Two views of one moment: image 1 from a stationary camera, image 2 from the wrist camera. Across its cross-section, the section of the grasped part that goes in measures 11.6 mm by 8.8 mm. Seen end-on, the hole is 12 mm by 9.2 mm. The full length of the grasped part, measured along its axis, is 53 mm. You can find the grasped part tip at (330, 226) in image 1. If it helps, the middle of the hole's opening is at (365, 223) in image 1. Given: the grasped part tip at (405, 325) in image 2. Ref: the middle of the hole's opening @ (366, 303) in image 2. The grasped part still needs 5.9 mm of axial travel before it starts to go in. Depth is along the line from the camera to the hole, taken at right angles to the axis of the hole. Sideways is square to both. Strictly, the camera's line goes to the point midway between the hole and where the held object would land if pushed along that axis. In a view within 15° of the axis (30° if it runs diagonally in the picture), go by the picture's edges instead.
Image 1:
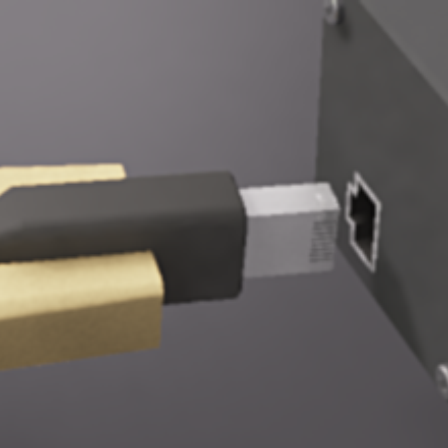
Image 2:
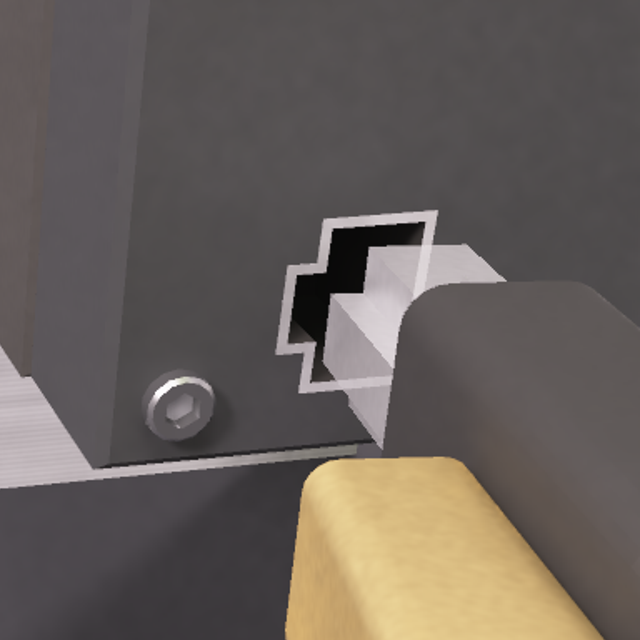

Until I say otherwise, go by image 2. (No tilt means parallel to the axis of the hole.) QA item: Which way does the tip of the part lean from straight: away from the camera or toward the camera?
The tip leans 8.8° away from the camera.
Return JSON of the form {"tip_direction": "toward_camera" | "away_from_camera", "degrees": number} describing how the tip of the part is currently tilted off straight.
{"tip_direction": "away_from_camera", "degrees": 8.8}
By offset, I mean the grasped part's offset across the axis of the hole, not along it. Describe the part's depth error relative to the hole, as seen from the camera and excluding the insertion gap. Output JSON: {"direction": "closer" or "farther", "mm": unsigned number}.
{"direction": "closer", "mm": 0.7}
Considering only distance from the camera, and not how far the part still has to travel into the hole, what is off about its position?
It is too close to the camera
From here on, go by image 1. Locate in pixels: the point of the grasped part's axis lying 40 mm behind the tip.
(68, 248)
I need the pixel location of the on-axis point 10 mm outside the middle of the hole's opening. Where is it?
(306, 237)
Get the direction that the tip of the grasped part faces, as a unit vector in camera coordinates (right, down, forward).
[0.94, -0.12, 0.31]
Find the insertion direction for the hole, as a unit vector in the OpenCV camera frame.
[0.89, -0.27, 0.36]
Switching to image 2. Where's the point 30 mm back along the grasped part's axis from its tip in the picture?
(581, 523)
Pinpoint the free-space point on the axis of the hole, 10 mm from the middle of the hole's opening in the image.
(432, 363)
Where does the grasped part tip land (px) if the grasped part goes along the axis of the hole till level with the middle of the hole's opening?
(367, 291)
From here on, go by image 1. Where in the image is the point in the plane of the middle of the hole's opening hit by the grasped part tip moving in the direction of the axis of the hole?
(365, 218)
